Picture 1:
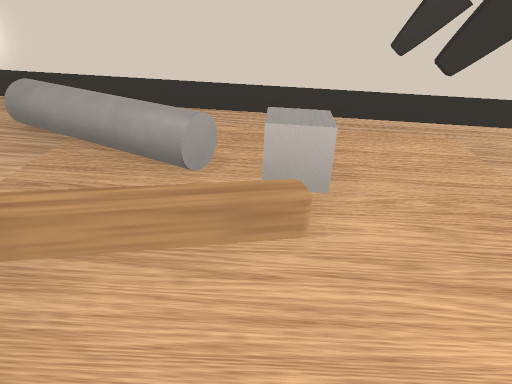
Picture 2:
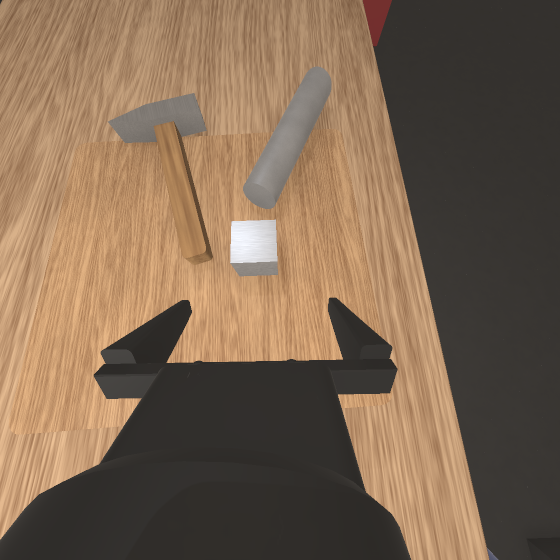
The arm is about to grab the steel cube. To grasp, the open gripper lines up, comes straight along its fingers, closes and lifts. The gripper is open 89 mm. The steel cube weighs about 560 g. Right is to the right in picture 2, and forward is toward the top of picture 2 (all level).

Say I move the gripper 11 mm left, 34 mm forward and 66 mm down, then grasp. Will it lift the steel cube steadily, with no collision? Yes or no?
No
